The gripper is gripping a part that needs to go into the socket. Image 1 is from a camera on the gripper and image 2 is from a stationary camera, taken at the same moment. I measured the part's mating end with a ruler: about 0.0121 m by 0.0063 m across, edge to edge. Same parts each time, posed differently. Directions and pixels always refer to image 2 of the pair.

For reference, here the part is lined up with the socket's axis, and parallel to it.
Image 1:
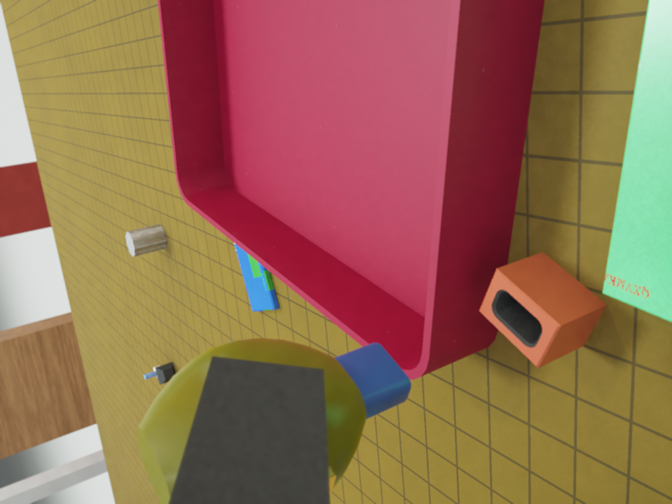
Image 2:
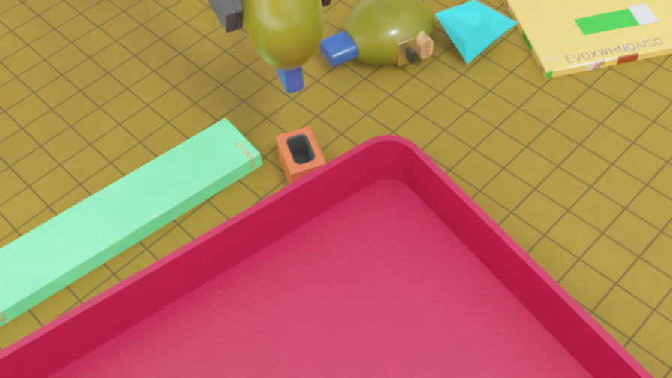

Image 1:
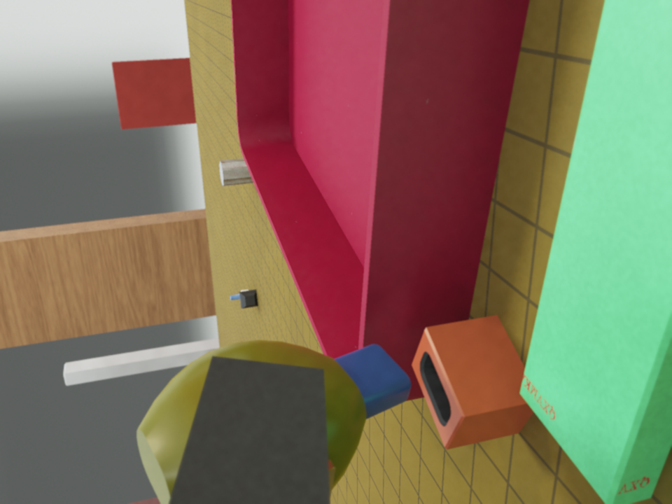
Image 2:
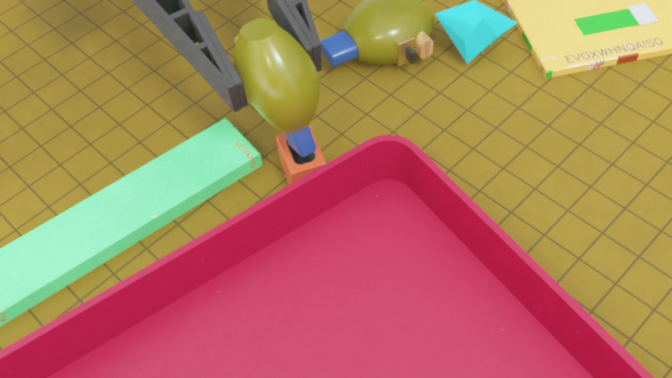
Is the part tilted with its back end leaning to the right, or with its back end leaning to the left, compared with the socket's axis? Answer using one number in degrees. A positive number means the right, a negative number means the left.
-10
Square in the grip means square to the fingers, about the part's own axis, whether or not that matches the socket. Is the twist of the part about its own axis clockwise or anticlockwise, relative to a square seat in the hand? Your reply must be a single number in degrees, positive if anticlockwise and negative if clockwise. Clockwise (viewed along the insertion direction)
5
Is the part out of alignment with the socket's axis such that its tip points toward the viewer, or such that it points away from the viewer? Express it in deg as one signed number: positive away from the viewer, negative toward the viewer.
-14
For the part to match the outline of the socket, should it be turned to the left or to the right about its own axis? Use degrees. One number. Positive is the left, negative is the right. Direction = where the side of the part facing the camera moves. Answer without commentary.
12
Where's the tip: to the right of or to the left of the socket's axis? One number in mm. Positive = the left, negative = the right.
-0.8

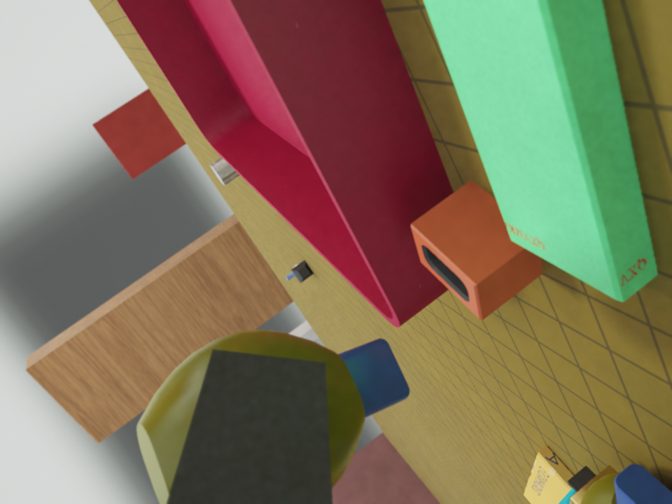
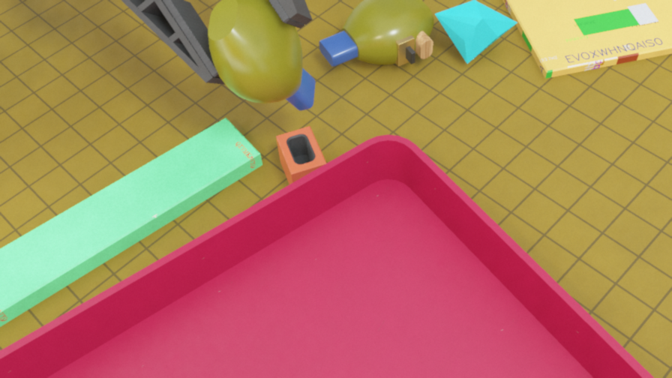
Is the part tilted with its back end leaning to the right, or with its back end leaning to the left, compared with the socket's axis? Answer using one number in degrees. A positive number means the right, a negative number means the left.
-28
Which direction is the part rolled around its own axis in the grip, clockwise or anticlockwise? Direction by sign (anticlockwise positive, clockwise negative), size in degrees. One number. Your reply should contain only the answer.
-27
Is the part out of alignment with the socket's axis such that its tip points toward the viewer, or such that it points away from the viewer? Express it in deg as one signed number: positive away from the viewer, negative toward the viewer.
7
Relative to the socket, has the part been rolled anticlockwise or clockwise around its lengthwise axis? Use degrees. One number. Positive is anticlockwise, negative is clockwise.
-27
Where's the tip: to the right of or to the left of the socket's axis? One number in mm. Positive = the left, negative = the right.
-4.6

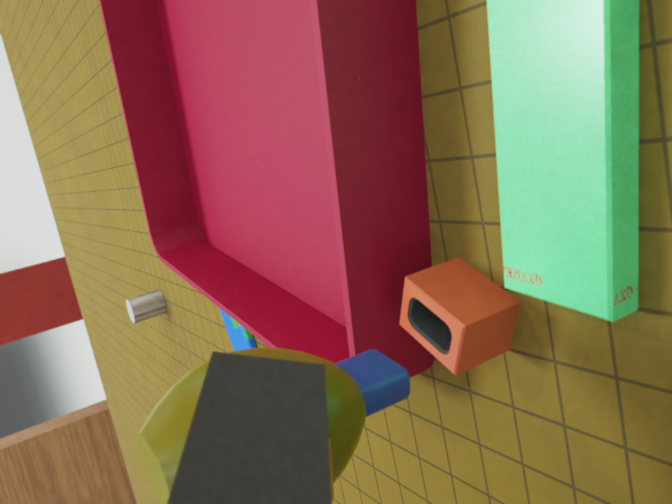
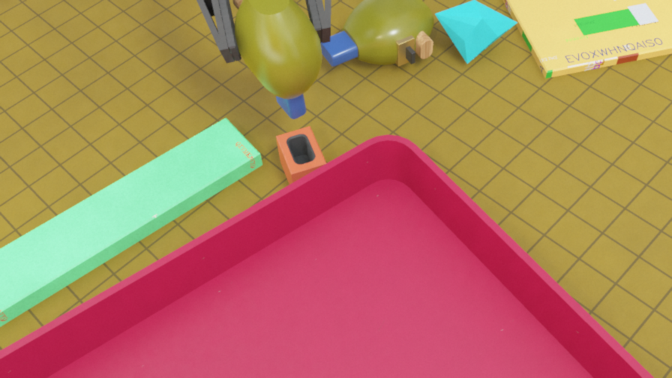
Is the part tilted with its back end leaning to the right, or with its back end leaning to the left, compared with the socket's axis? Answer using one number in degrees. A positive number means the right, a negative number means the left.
-3
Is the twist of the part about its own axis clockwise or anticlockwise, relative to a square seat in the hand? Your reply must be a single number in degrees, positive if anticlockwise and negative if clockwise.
21
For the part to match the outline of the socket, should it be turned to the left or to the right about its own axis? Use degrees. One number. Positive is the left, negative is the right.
13
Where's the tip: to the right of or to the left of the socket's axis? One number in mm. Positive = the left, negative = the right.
0.9

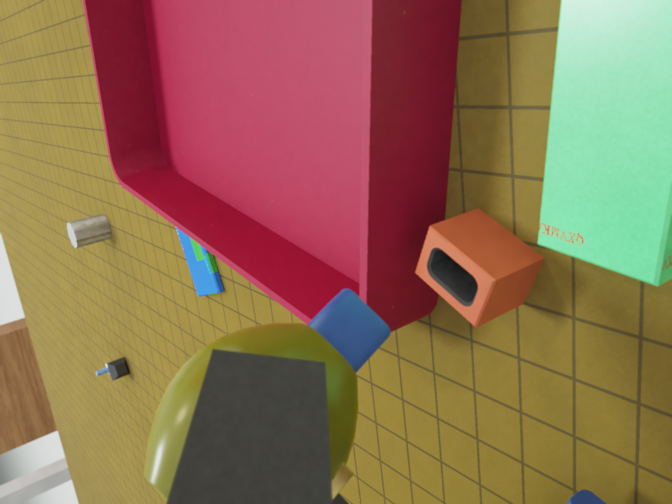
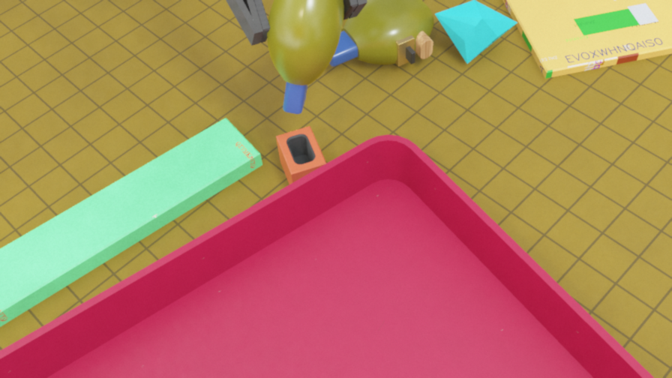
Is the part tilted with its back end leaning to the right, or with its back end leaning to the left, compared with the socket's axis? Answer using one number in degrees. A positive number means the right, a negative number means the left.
15
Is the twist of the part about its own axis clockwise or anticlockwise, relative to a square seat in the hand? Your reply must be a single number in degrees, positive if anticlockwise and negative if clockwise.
-24
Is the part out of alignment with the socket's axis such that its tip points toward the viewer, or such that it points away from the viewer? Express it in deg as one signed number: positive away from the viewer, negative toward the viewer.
-17
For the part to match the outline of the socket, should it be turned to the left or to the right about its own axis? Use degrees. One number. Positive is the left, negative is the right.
-26
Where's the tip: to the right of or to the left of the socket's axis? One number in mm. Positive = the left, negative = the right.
0.0
